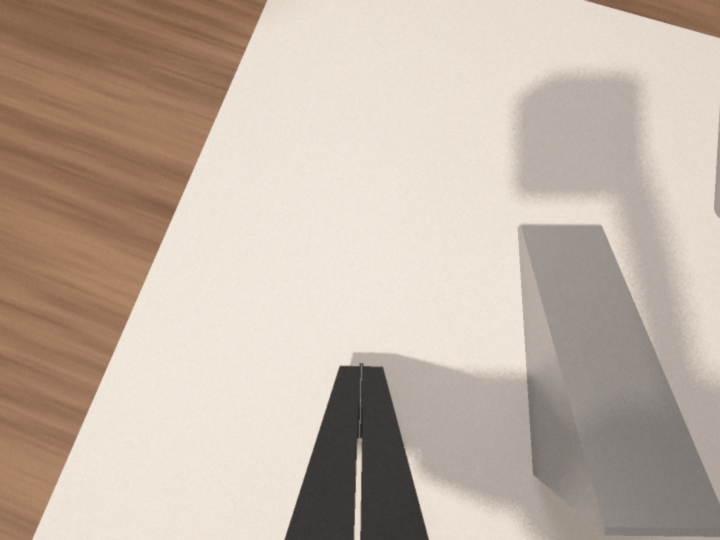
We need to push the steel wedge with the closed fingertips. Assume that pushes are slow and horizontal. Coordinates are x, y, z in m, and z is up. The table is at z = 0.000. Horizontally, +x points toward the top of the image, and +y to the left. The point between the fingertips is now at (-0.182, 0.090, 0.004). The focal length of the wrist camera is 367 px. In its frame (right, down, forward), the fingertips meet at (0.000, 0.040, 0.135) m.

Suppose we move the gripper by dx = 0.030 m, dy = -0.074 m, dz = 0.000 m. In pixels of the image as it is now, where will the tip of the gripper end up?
(554, 297)

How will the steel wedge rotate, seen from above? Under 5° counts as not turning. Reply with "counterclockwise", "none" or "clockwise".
clockwise

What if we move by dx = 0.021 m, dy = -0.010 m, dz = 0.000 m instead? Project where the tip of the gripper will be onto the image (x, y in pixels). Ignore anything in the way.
(387, 321)
